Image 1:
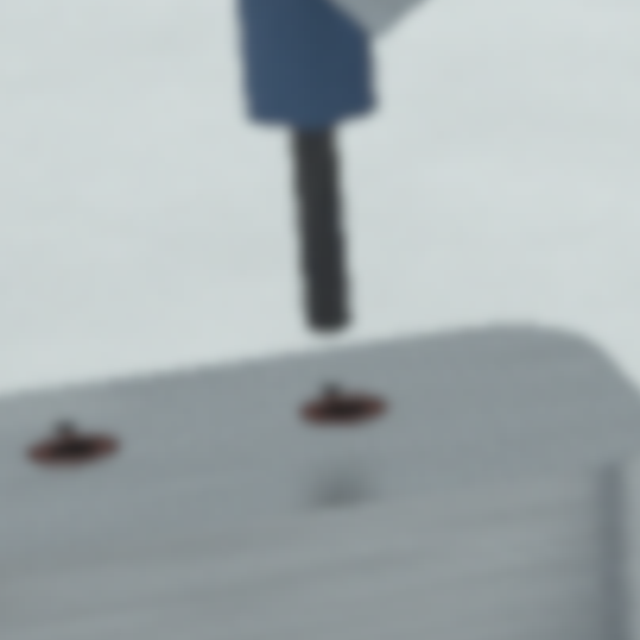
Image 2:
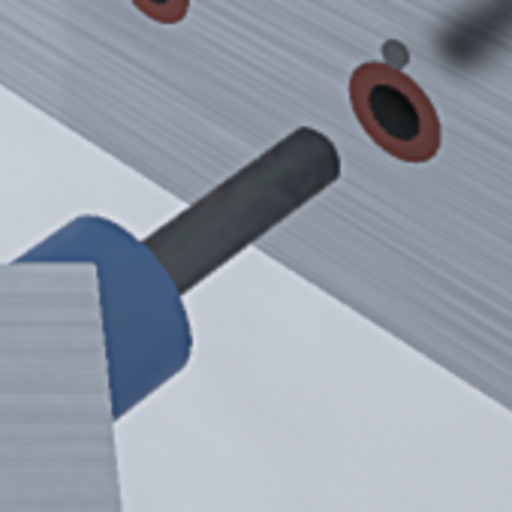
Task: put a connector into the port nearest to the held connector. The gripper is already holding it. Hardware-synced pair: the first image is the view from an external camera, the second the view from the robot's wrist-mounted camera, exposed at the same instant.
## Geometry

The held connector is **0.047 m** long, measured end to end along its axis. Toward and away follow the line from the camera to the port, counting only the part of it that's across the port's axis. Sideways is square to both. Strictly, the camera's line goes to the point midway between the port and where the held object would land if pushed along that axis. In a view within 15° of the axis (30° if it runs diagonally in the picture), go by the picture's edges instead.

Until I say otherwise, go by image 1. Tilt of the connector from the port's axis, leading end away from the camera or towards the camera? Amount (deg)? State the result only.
1° towards
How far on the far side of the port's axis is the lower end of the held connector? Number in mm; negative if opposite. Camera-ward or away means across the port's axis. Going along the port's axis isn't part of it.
0
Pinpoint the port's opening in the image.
(343, 409)
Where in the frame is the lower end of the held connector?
(329, 330)
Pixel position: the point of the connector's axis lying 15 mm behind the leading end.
(314, 148)
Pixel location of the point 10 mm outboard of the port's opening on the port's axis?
(334, 291)
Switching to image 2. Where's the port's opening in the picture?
(394, 112)
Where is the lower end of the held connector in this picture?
(321, 150)
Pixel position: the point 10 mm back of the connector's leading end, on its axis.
(216, 228)
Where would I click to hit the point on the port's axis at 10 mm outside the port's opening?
(294, 188)
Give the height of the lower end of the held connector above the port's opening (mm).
7
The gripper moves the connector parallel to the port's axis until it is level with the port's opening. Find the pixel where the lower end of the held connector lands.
(387, 100)
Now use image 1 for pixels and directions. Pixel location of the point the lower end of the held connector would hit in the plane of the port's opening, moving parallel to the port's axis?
(335, 408)
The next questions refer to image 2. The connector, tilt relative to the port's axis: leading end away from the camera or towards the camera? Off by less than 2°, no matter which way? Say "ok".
ok
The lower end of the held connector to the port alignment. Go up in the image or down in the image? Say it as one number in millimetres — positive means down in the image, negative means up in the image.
+1
